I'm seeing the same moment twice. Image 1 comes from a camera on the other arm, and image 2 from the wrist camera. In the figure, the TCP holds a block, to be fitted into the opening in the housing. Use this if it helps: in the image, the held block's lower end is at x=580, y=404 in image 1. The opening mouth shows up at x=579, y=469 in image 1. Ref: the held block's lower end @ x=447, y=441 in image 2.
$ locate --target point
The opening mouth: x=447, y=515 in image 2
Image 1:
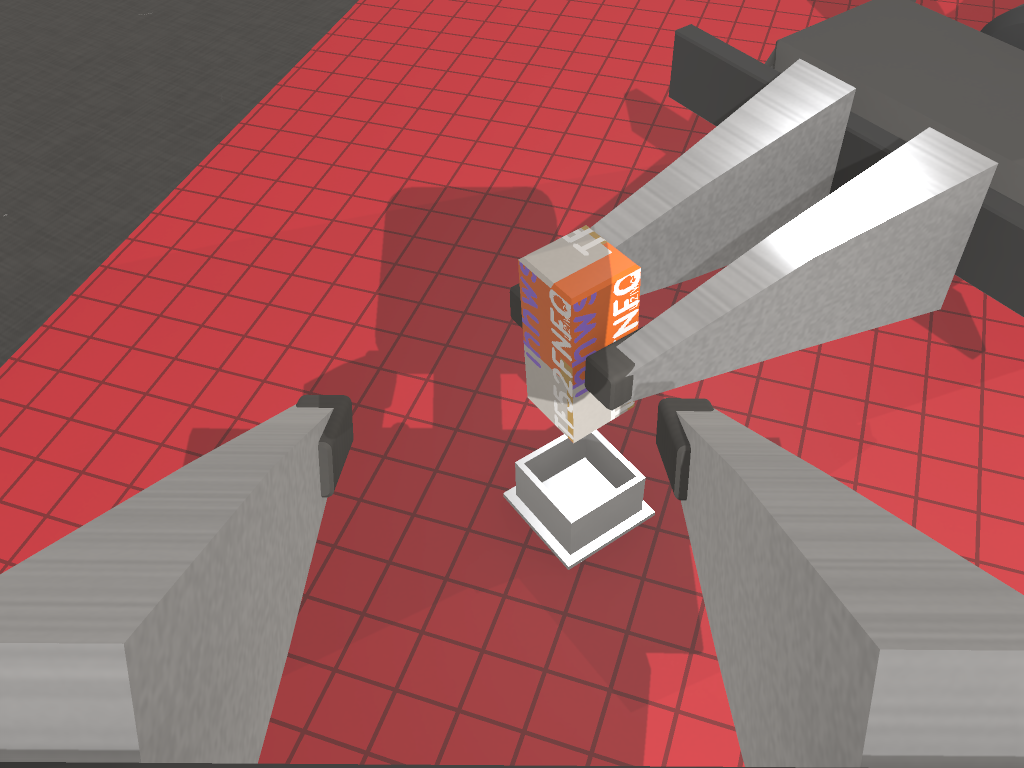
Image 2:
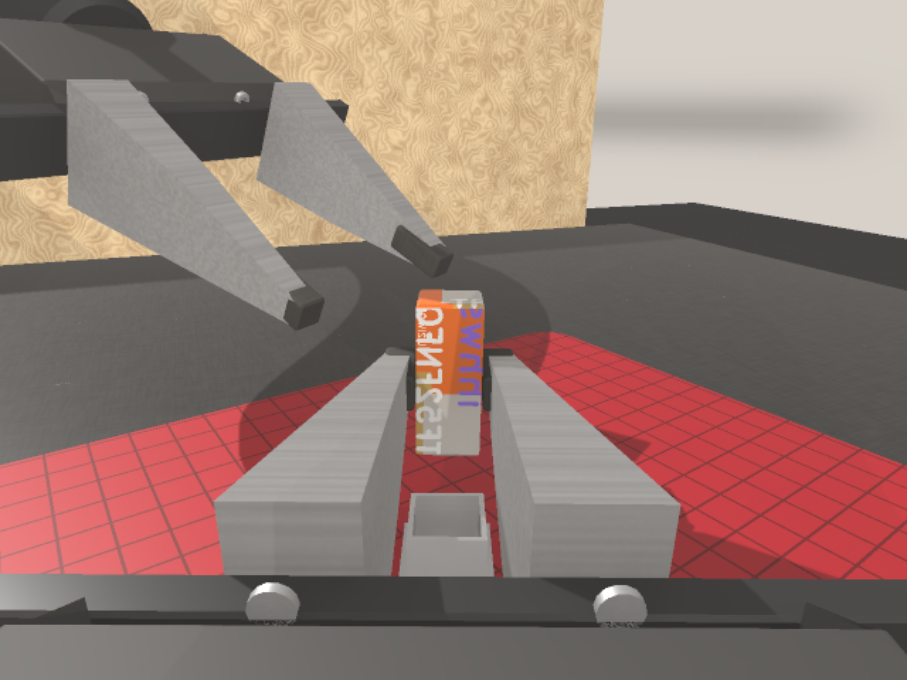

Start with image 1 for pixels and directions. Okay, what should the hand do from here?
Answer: It's lined up and straight, so push it straight in.
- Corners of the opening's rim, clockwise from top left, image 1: x=523, y=463, x=586, y=427, x=636, y=476, x=572, y=515
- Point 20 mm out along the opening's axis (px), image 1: x=582, y=404
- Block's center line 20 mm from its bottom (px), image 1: x=579, y=328
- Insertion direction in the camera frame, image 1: [0.03, 0.69, 0.73]
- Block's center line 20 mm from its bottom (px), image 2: x=449, y=362
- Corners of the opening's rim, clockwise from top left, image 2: x=415, y=495, x=478, y=496, x=481, y=536, x=412, y=536
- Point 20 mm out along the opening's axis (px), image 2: x=447, y=444
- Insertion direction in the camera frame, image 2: [-0.01, 0.94, 0.34]
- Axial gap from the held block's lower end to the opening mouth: 20 mm
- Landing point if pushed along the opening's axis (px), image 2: x=447, y=513
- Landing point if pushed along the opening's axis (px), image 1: x=577, y=471
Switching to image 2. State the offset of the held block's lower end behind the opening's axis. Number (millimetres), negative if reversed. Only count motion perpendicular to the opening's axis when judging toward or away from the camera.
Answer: 0
